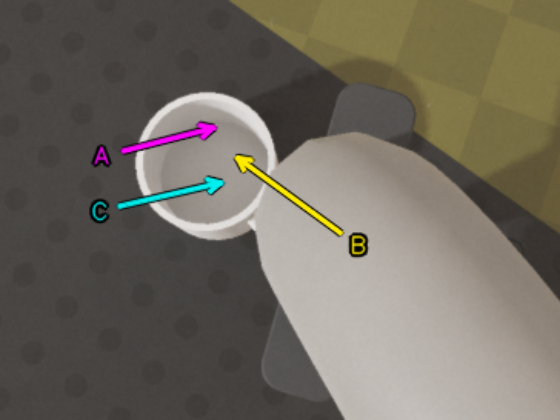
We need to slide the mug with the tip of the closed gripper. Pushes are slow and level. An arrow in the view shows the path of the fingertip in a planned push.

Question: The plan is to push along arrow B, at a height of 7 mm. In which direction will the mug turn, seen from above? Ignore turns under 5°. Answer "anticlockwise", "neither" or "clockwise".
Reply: anticlockwise
